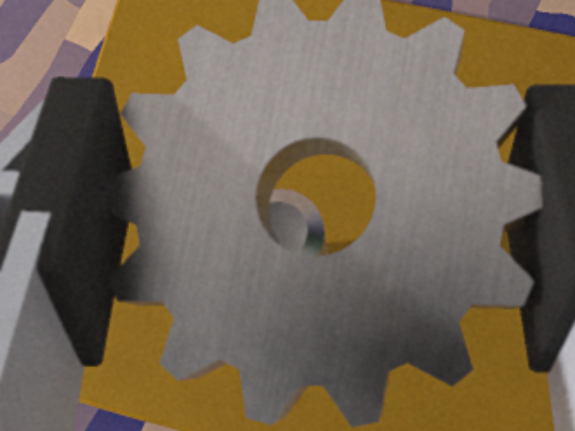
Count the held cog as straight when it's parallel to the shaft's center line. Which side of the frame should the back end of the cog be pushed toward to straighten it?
Right
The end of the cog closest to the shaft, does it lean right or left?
It leans right.
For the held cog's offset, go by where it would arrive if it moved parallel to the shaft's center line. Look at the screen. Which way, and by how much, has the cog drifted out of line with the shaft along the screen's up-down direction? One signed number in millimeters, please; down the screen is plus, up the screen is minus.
-1.1 mm
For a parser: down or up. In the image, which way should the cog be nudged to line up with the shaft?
down
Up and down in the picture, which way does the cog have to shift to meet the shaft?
Down
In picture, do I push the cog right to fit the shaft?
No
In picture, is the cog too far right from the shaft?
Yes
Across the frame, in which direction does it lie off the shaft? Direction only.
right
